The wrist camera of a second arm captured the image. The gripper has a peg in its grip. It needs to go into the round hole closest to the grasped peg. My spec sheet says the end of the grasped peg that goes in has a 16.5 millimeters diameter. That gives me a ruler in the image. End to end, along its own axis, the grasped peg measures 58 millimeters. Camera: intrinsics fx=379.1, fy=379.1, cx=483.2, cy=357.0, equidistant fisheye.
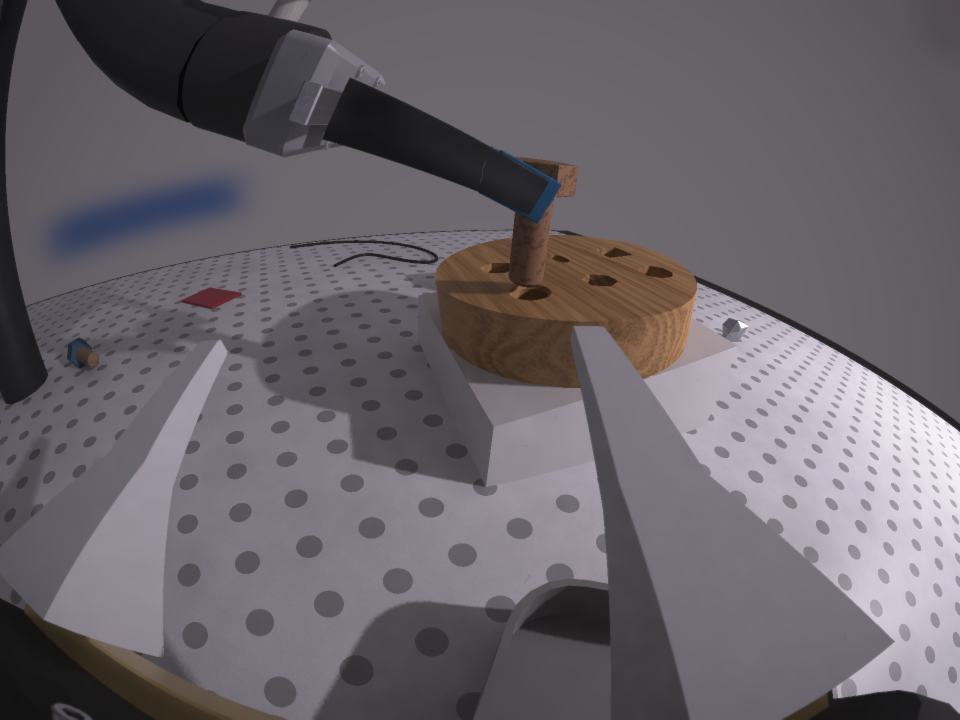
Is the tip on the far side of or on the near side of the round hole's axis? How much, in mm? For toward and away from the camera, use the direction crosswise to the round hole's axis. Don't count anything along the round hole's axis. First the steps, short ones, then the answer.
Tip at [525, 282], round hole at [530, 292]
Gap along the axis ≈ 3.5 mm
Pushed straight in, it lands at [525, 288]
Its miss has a component of 3.1 px to the far side
Scale that way ≈ 0.76 px/mm
Offset = 3.1 / 0.76 = 4.1 mm
Answer: Far side, 4.1 mm
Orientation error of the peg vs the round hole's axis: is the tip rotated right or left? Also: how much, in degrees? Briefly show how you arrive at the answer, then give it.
Tip at [525, 282]
50 mm back along its center line: [537, 178]
If it were straight, that would be at [522, 177]
The difference has a component of 14.9 px right
At about 2.3 px/mm, that's 14.9 / 2.3 = 6.5 mm
Its rear end leans asin(6.5 / 50) = 7° that way, so its tip points left
Answer: Left, 7 degrees
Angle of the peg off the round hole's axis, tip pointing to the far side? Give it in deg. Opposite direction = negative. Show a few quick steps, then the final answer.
If it were straight, the peg would be seen about 70° from end-on
It's seen about 69° from end-on
Its rear end leans 70 - 69 = 1° to the near side, so its tip points to the far side
Answer: 1
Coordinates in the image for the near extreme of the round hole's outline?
[530, 298]
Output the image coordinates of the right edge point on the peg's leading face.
[537, 283]
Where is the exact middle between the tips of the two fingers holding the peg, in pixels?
[538, 195]
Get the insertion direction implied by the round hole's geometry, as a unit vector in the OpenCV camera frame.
[0.06, 0.85, 0.52]
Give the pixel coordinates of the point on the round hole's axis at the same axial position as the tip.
[530, 285]
